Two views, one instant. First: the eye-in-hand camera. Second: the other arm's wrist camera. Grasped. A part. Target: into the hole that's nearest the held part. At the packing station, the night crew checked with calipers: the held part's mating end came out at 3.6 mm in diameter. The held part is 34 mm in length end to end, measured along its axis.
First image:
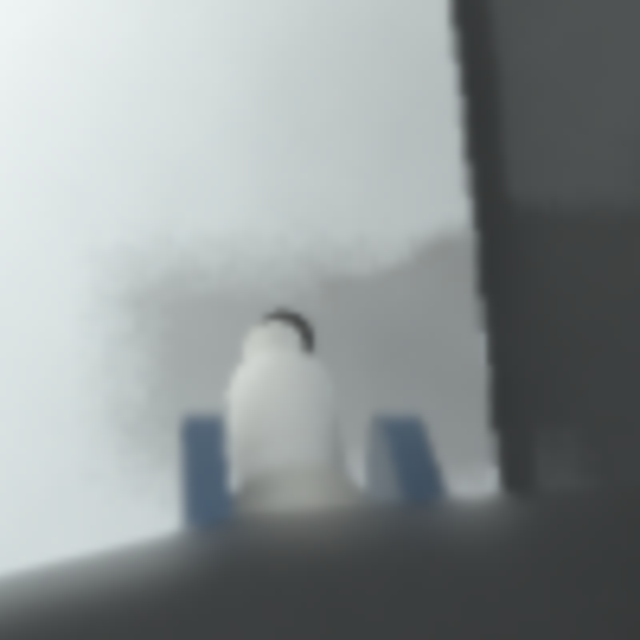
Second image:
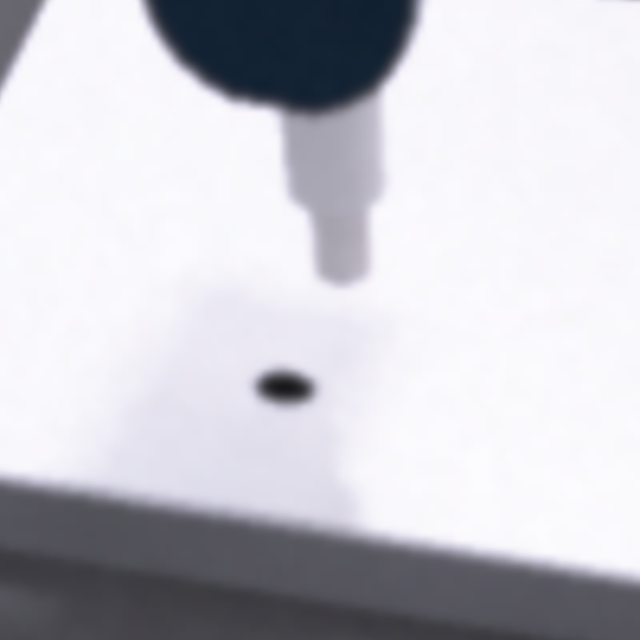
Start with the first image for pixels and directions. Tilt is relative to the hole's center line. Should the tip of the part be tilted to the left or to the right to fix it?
The tip should be tilted to the right.
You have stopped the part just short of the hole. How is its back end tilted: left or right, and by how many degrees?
Right, 5°
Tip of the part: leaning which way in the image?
Left
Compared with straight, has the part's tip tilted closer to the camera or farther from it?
Closer to the camera.
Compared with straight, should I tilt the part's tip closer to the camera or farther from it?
Farther from the camera.
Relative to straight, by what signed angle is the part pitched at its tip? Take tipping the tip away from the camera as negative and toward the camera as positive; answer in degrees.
+6°
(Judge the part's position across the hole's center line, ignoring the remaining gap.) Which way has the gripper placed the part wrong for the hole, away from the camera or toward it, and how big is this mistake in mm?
Toward the camera, 3 mm.
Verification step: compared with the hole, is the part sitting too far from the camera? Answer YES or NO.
NO
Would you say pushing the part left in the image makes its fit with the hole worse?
Yes
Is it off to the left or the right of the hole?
left
